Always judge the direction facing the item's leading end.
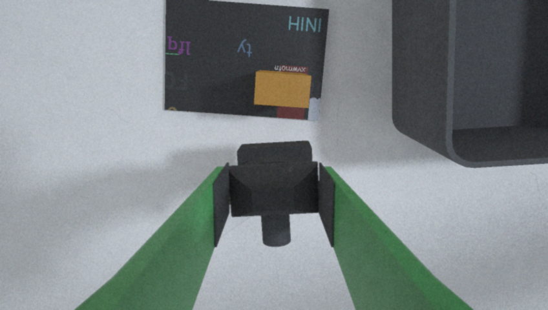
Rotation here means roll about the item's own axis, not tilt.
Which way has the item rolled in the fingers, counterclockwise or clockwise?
Clockwise
